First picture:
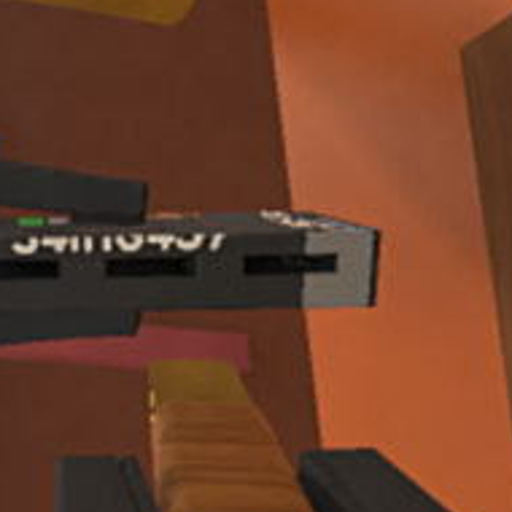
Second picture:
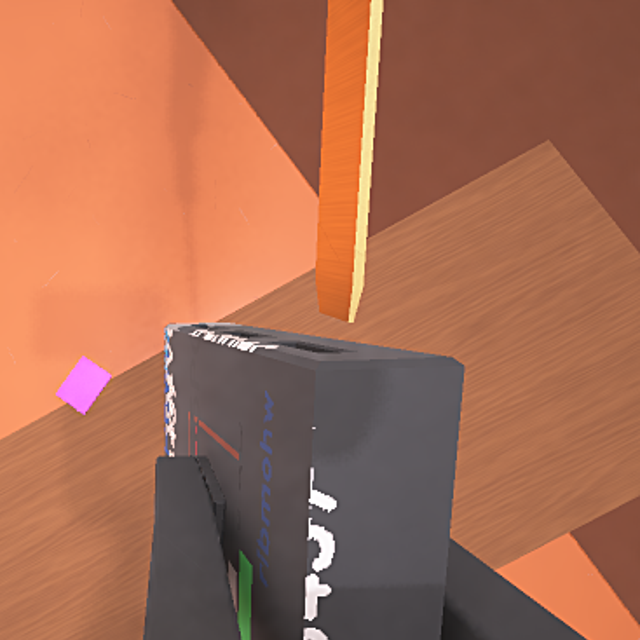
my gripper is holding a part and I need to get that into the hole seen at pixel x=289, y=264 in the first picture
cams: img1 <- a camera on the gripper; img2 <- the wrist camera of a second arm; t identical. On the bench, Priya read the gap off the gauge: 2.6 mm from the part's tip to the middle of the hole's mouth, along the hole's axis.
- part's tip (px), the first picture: (189, 361)
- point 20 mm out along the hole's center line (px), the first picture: (312, 275)
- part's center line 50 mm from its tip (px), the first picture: (201, 405)
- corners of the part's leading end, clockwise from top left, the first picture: (158, 359), (220, 359), (220, 364), (158, 363)
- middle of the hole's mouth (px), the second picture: (207, 326)
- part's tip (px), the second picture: (335, 317)
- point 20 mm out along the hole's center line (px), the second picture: (208, 250)
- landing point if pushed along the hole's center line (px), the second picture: (335, 328)
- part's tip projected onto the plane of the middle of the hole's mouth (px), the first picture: (187, 359)
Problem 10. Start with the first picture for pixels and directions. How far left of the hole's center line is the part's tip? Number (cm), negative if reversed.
2.41
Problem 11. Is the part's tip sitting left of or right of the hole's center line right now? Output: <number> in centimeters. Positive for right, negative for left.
-2.41
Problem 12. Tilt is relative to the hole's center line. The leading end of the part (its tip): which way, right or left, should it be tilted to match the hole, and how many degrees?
Left, 7°
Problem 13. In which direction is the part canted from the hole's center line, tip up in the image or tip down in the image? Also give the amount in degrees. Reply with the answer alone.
down, 2°
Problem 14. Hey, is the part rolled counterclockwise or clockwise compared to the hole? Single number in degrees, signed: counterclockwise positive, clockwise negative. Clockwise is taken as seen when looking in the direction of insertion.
0
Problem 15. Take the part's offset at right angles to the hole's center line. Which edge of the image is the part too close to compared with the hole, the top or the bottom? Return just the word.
bottom
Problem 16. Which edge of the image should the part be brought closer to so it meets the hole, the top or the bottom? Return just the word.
top
